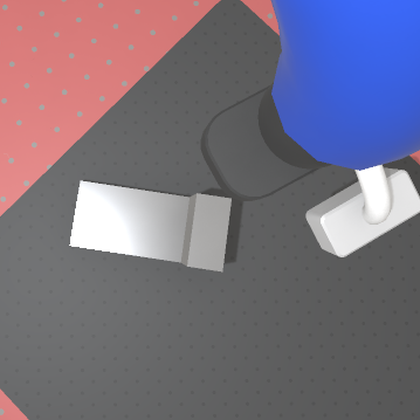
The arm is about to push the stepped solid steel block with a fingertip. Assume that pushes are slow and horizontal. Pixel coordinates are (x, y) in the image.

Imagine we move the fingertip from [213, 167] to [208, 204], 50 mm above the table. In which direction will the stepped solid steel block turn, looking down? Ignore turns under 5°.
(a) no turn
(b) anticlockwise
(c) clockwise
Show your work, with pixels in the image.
In the image, it goes mostly down.
The center of mass is at [169, 227].
The push's line passes right of the center of mass.
Pushing down, right of the center of mass, turns it clockwise.
Answer: c
